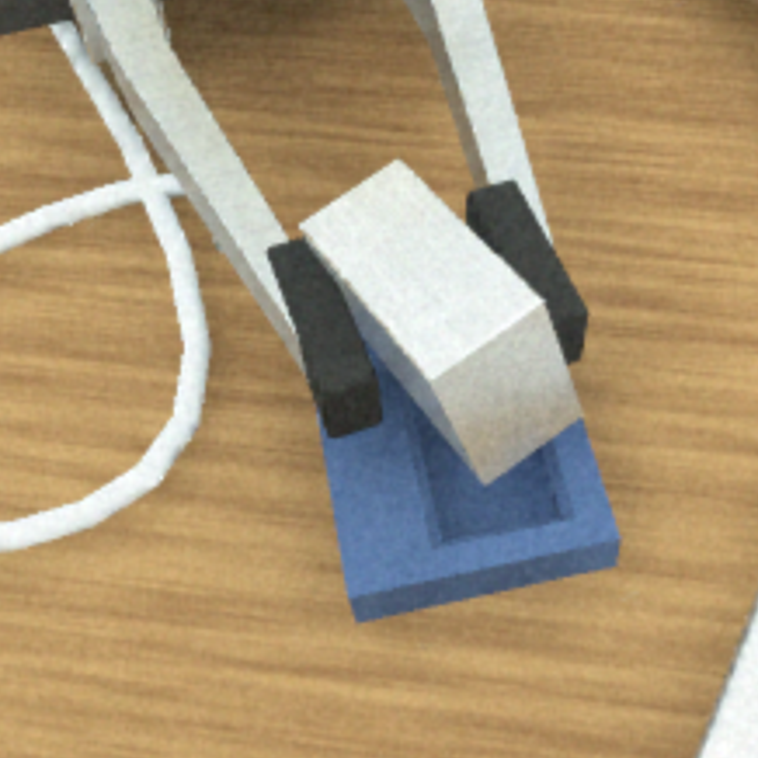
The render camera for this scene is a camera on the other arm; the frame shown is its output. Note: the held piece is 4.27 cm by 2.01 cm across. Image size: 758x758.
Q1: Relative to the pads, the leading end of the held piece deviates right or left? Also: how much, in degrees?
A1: right, 14°

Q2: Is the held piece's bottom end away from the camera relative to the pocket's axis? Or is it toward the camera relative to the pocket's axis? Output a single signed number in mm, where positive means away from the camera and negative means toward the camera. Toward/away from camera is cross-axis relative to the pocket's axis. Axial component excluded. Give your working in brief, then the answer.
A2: Leading end at x=467, y=374, pocket at x=474, y=418
Gap along the axis ≈ 9.3 mm
Pushed straight in, it lands at x=469, y=403
Its miss has a component of 14.5 px away from the camera
Scale that way ≈ 4.65 px/mm
Offset = 14.5 / 4.65 = 3.1 mm
Final answer: +3.1

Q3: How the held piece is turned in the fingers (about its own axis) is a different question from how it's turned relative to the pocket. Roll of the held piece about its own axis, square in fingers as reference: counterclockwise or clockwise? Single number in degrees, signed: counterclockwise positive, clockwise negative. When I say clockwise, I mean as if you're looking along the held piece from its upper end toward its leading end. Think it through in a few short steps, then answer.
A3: Across its leading end, its midline runs from x=422, y=406 to x=511, y=343
Square in the fingers, that would run from x=418, y=399 to x=516, y=350
So it's rolled about 11° counterclockwise
Final answer: +11

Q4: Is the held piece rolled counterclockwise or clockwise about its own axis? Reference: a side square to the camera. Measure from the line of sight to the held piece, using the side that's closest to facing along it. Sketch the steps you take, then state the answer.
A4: Across its leading end, its midline runs from x=422, y=406 to x=511, y=343
Square to the camera, that would run from x=417, y=398 to x=516, y=351
So it's rolled about 12° counterclockwise
Final answer: counterclockwise

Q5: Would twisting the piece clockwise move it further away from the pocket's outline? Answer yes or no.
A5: No

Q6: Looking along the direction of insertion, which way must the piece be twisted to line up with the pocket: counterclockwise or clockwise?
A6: clockwise

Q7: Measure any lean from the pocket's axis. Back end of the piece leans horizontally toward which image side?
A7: Left

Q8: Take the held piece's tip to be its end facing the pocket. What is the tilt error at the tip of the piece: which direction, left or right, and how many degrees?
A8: Right, 13°
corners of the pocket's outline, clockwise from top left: x=396, y=334, x=504, y=313, x=561, y=510, x=441, y=536
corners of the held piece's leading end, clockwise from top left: x=366, y=337, x=450, y=279, x=580, y=416, x=486, y=484
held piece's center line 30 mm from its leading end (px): x=413, y=263
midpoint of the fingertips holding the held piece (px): x=459, y=376
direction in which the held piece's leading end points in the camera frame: [0.25, 0.55, 0.80]
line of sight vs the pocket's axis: 33°
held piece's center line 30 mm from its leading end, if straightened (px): x=458, y=262
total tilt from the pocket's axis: 13°
